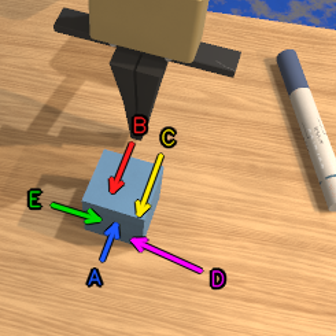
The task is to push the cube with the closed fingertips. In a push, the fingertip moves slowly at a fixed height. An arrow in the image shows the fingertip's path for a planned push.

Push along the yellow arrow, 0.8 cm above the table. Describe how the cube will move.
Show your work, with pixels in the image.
The push goes from (161, 155) to (139, 214).
In the image, it goes mostly down.
The center of mass is at (123, 199). Projected to the push's height, it's at (122, 207).
The push's line passes right of the center of mass.
Pushing down, right of the center of mass, turns it clockwise.
Answer: It slides, and turns clockwise by about 25° (seen from above).
